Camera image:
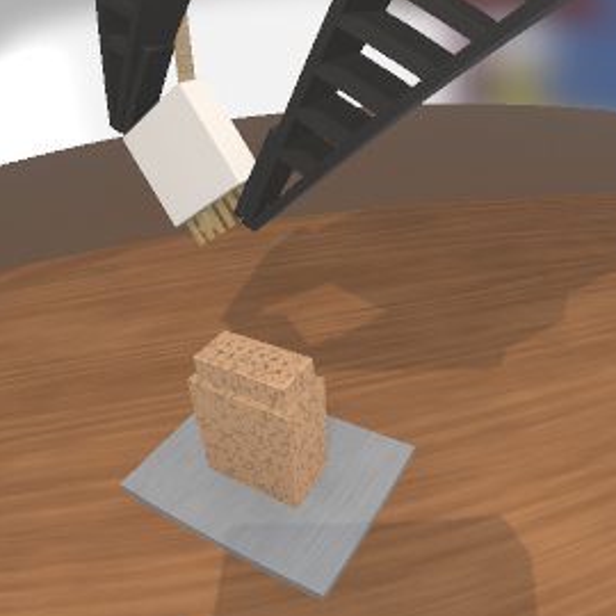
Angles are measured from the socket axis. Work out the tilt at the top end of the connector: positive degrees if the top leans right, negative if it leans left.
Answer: -23.4°
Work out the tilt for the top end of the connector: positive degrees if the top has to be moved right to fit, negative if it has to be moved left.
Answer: +23.4°
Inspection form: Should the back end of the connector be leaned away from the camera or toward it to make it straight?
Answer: The back end should be leaned 22.5° toward the camera.
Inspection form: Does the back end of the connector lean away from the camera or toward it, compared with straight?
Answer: The back end leans 22.5° away from the camera.
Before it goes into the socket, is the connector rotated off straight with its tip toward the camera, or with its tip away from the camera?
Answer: It's rotated with its tip toward the camera.
